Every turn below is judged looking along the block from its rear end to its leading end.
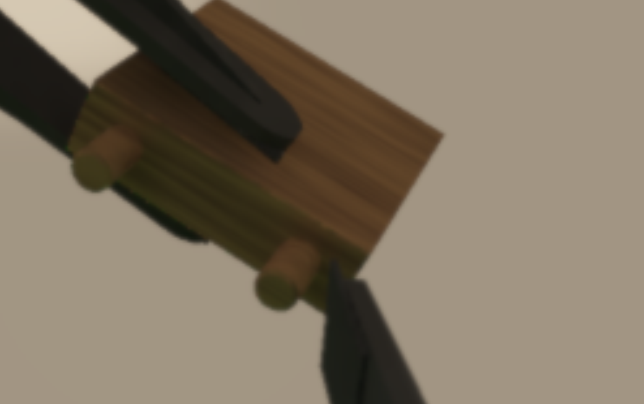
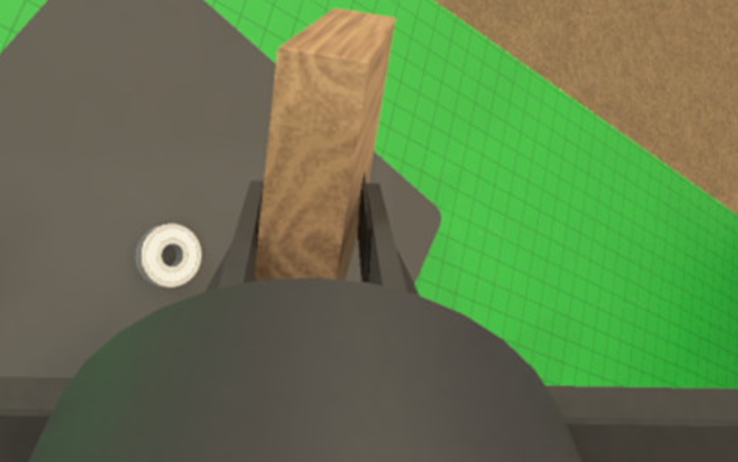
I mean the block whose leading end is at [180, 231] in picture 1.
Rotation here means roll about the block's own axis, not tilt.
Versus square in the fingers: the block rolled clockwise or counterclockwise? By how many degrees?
clockwise, 11°
